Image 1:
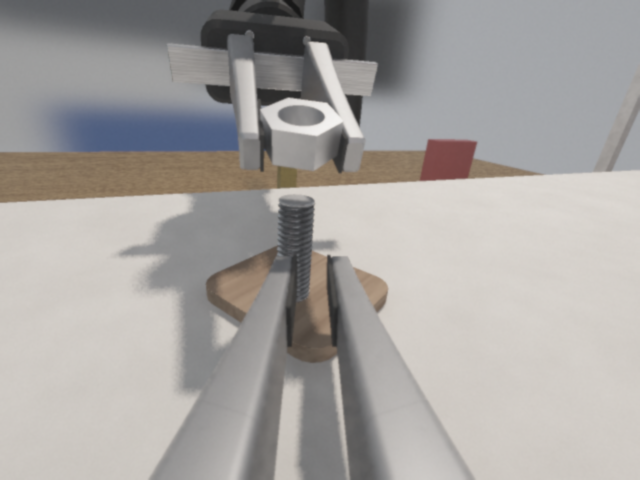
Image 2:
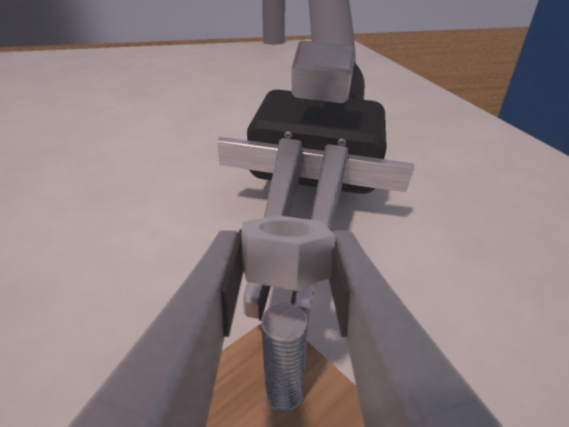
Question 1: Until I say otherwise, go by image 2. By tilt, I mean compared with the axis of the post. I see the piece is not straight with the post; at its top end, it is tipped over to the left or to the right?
It is tipped to the right.
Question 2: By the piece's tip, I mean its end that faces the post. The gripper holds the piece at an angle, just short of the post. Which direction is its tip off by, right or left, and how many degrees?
Left, 3.0 degrees
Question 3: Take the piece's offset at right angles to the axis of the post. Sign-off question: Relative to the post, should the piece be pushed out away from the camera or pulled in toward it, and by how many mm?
In toward the camera, 2.9 mm
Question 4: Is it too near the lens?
No
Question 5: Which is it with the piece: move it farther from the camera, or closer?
Move it closer to the camera, 2.9 mm.
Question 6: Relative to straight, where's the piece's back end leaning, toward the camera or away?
It's leaning away from the camera.
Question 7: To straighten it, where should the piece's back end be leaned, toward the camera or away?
It should be leaned toward the camera.
